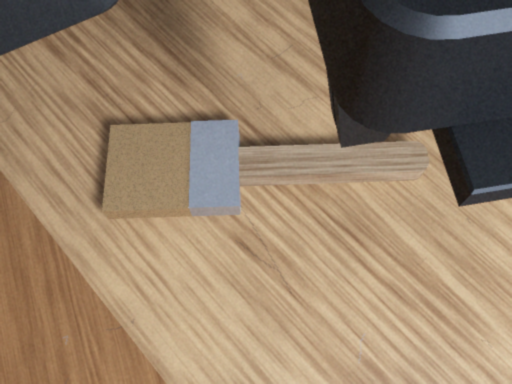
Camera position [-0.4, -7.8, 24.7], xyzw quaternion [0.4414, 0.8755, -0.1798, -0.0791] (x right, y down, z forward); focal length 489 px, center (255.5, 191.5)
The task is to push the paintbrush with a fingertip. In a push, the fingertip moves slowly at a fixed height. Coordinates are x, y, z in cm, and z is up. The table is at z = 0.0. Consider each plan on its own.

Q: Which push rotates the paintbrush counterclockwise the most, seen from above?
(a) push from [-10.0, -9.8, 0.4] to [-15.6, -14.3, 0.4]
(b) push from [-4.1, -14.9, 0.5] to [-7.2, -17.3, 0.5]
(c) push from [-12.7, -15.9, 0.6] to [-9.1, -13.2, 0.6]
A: (a)

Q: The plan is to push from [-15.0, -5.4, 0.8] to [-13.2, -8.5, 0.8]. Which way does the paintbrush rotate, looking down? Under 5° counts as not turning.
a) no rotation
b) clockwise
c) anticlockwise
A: a

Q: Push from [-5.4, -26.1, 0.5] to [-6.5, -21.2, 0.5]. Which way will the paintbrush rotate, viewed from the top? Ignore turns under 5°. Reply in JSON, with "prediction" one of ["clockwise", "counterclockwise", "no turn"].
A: {"prediction": "no turn"}
